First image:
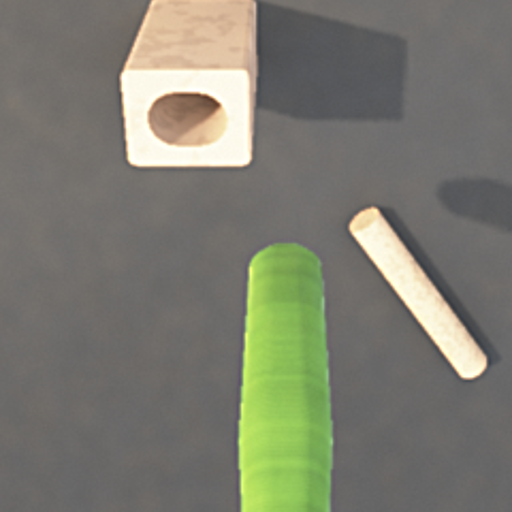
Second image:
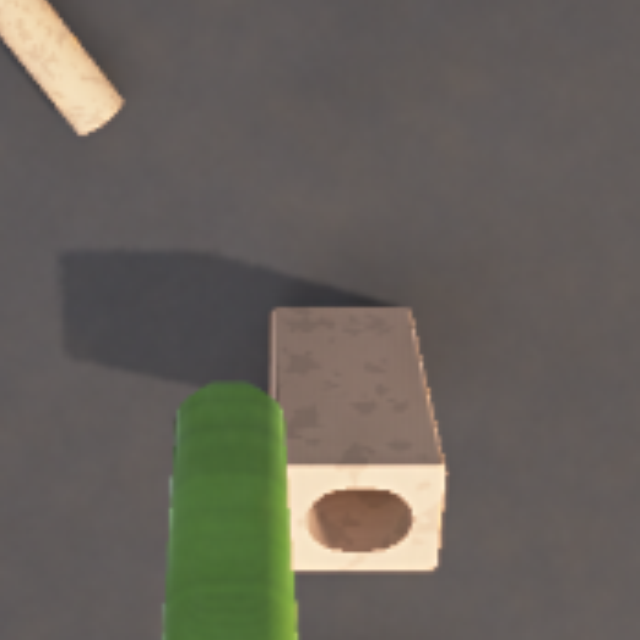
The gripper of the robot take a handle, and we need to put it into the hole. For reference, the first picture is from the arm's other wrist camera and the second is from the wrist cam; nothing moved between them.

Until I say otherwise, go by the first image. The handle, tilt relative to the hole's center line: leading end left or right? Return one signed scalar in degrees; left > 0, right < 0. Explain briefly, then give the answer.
Leading end at (285, 256)
50 mm back along its center line: (285, 489)
If it were straight, that would be at (285, 489)
The difference has a component of 0.0 px left
At about 8.41 px/mm, that's 0.0 / 8.41 = 0.0 mm
Its tail end leans asin(0.0 / 50) = 0° that way
=> 0
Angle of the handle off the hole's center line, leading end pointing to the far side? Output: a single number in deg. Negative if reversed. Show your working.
If it were straight, the handle would be seen about 33° from end-on
It's seen about 33° from end-on
Its tail end leans 33 - 33 = 0°
=> 0
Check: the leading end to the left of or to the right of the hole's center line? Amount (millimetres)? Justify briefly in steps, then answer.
Leading end at (285, 256), hole at (187, 119)
Gap along the axis ≈ 6.2 mm
Pushed straight in, it lands at (285, 236)
Its miss has a component of 108.7 px right
Scale that way ≈ 6.02 px/mm
Offset = 108.7 / 6.02 = 18.1 mm
=> Right, 18.1 mm
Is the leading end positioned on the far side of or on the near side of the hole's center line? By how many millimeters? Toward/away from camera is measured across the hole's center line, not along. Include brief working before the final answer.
The first image: leading end at (285, 256), hole at (187, 119)
The second image: leading end at (229, 400), hole at (359, 520)
Let g be the gap along the axis, d the offset away from the first image's camera, and s the offset to the right in the first image
s ≈ 18.1 mm
In the first image it looks 18.5 mm out along the axis: 0.43 g + 0.89 d - 0.12 s = 18.5
In the second image it looks -14.6 mm out along the axis: 0.64 g - 0.75 d - 0.19 s = -14.6
Solving: g = 6.2 mm, d = 20.2 mm
=> Far side, 20.2 mm
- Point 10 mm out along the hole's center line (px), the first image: (181, 147)
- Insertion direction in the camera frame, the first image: [0.00, -0.47, 0.88]
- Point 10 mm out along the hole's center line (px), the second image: (366, 576)
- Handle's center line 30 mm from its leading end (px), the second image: (229, 586)
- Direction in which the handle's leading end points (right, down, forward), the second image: [0.00, -0.50, 0.86]
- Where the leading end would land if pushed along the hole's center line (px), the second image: (229, 369)
